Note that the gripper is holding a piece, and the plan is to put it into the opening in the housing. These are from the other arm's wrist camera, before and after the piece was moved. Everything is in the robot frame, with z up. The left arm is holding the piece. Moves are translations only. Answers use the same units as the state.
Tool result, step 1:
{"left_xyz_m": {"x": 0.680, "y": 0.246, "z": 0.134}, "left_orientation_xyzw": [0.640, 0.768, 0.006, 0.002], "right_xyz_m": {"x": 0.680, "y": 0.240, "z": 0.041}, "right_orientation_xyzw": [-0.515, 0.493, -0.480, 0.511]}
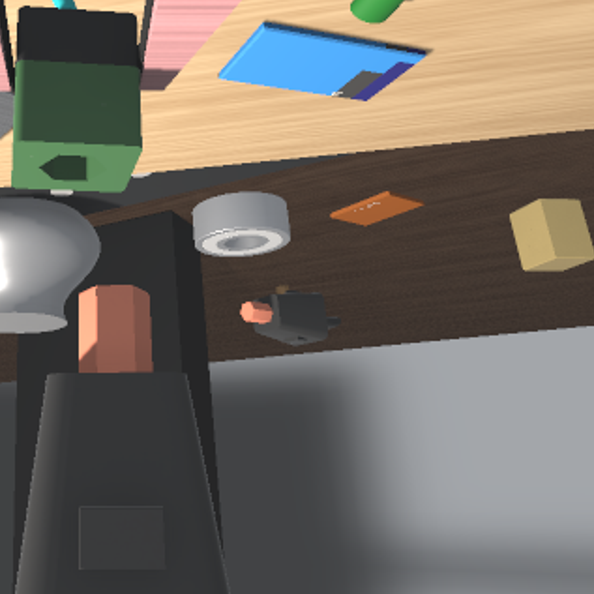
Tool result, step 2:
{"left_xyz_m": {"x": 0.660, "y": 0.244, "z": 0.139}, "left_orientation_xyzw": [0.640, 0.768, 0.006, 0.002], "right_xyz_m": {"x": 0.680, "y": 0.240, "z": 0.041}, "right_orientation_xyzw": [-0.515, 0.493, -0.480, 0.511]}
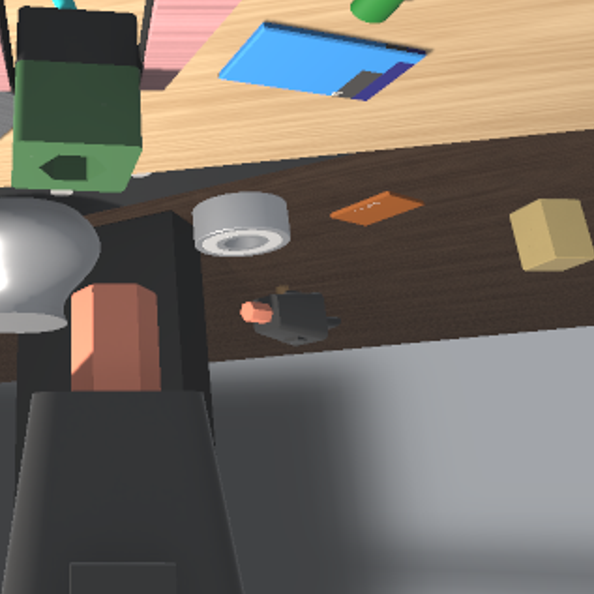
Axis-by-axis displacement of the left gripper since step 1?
{"x": -0.020, "y": -0.002, "z": 0.005}
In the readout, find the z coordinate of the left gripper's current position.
0.139 m
